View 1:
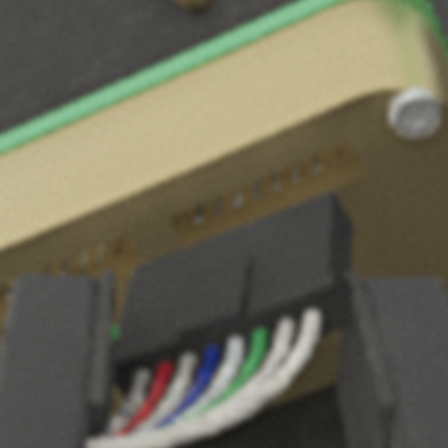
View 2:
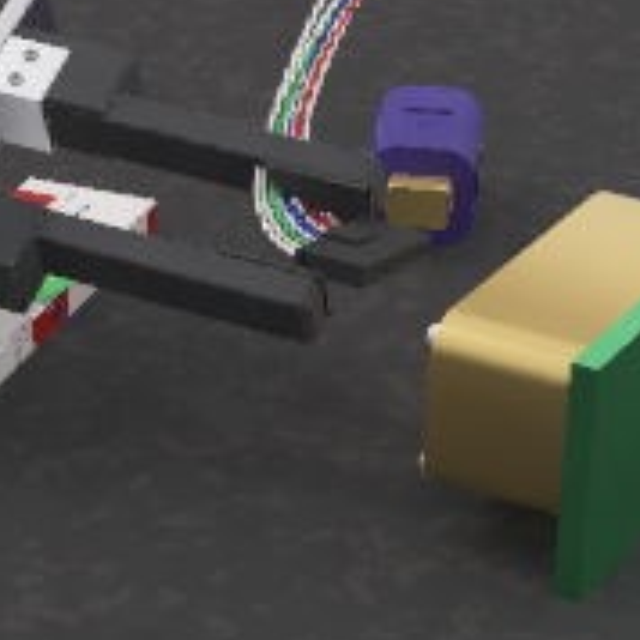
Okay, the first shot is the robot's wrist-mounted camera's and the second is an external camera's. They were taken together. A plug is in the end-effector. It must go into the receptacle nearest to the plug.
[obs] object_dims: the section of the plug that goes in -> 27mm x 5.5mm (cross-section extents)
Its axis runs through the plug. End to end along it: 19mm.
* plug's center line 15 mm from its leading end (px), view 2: [344, 247]
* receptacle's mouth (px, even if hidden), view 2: [486, 313]
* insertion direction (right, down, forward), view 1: [0.07, -0.33, 0.94]
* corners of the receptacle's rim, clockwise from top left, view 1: [167, 217], [349, 140], [366, 174], [186, 250]
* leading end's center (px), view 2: [398, 261]
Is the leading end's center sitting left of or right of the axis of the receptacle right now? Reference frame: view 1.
left
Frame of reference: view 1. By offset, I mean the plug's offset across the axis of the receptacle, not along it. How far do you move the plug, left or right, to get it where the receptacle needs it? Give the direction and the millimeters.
3 mm right
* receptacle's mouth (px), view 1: [266, 196]
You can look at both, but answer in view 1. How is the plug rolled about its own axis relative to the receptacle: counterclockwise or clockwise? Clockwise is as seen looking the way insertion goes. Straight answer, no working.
counterclockwise
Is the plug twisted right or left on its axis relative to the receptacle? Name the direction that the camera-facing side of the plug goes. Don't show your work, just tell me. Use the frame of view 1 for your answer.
left
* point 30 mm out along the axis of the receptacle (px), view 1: [268, 320]
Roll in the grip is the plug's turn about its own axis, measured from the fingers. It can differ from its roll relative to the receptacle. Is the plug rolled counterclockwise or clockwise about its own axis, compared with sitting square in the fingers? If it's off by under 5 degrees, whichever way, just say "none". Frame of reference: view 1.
counterclockwise
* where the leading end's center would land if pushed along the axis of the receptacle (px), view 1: [243, 157]
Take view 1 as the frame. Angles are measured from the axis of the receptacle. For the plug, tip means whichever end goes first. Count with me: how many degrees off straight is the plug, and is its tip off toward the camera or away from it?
6 degrees, toward the camera.
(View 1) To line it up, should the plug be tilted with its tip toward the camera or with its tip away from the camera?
Tilt it 6° with its tip away from the camera.
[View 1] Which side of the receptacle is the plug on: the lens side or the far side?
the lens side
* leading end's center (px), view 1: [241, 245]
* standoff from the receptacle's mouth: 23 mm
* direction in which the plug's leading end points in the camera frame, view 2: [0.80, 0.22, -0.56]
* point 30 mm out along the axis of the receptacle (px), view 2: [368, 282]
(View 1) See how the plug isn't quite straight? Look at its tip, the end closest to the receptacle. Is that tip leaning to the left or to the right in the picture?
Right
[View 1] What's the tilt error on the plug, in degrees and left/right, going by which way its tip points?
5° right
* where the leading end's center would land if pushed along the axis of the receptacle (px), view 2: [488, 285]
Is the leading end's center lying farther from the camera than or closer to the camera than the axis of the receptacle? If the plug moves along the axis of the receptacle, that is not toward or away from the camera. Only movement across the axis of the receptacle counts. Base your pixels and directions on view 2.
closer
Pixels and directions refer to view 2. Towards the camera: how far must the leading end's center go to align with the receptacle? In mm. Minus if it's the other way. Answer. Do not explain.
-3
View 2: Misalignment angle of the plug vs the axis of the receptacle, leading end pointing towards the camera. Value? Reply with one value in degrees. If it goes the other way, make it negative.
7
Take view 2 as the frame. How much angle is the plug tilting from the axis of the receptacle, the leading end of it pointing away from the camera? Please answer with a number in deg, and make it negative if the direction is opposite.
-7
